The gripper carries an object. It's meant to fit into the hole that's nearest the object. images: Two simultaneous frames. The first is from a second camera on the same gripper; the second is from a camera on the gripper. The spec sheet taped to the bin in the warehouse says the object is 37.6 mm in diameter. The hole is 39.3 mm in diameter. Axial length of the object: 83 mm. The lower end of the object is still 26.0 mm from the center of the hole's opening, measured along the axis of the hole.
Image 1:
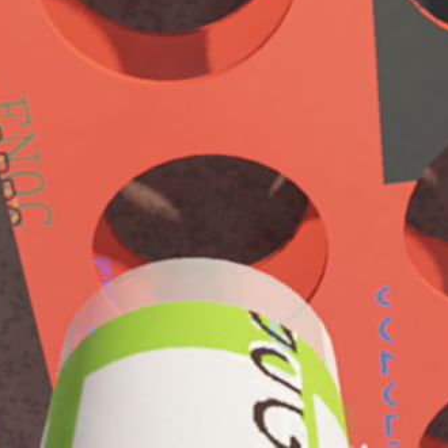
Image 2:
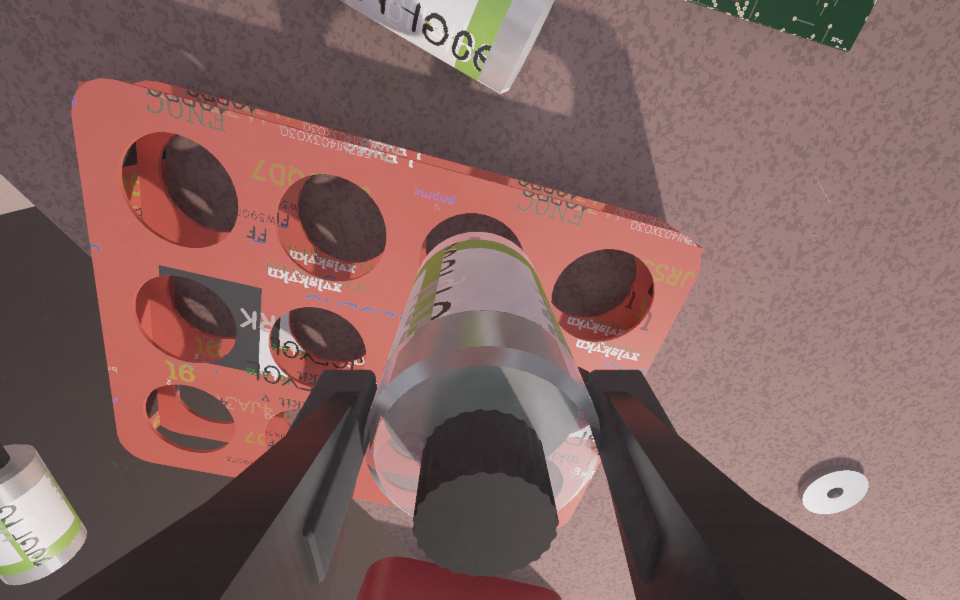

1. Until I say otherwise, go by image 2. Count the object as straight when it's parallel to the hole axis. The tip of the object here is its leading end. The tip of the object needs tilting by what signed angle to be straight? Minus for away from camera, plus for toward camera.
+3°
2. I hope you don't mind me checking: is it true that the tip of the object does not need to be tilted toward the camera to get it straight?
No
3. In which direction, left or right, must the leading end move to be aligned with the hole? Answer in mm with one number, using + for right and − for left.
-2
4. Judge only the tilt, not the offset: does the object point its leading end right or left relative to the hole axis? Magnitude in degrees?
Left, 1°
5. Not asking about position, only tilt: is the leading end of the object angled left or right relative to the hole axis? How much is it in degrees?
Left, 1°
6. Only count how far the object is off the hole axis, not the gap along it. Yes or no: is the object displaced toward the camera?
Yes
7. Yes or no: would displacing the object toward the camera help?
No
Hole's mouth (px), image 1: (209, 256)
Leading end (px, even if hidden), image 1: (197, 360)
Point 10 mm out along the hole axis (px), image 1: (212, 294)
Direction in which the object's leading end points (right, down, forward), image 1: [0.06, -0.39, 0.92]
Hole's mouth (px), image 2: (471, 265)
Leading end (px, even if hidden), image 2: (476, 289)
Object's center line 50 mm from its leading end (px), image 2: (480, 381)
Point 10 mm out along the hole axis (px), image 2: (471, 276)
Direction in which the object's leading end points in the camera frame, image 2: [-0.03, -0.39, 0.92]
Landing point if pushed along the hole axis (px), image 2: (477, 260)
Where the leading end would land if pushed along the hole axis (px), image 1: (193, 250)
